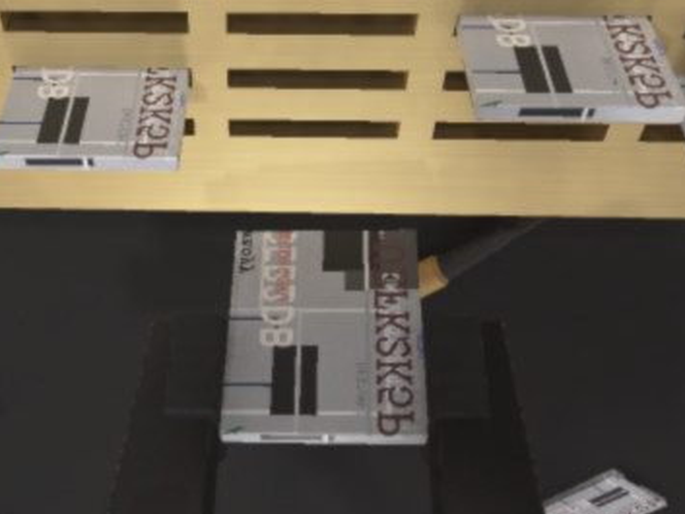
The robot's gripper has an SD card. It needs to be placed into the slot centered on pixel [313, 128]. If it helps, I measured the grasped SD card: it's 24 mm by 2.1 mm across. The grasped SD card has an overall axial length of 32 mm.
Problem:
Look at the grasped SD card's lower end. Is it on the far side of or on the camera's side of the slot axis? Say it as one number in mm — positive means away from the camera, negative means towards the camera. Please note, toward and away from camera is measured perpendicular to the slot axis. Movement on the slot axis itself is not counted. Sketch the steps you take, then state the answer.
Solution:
Leading end at (325, 235), slot at (313, 128)
Gap along the axis ≈ 18.8 mm
Pushed straight in, it lands at (322, 149)
Its miss has a component of 21.2 px away from the camera
Scale that way ≈ 5.8 px/mm
Offset = 21.2 / 5.8 = 3.7 mm
Answer: 3.7

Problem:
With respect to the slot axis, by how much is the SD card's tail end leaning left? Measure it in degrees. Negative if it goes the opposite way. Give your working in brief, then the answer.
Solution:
Leading end at (325, 235)
30 mm back along its center line: (323, 424)
If it were straight, that would be at (332, 412)
The difference has a component of 9.5 px left
At about 8.63 px/mm, that's 9.5 / 8.63 = 1.1 mm
Its tail end leans asin(1.1 / 30) = 2° that way, so its leading end points right
Answer: 2

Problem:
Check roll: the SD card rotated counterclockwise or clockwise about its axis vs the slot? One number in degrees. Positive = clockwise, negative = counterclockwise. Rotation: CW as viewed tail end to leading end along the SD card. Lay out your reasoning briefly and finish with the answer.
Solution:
Across its leading end, its midline runs from (237, 236) to (415, 234)
Matched to the slot, that would run from (237, 232) to (414, 238)
So it's rolled about 4° counterclockwise
Answer: -4

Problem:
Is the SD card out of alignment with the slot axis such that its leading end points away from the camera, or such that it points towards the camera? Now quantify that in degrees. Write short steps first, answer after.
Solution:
If it were straight, the SD card would be seen about 42° from end-on
It's seen about 47° from end-on
Its tail end leans 47 - 42 = 5° away from the camera, so its leading end points towards the camera
Answer: 5° towards

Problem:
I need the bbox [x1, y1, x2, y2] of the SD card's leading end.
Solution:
[237, 229, 415, 241]

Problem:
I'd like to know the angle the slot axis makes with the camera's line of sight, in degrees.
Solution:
35
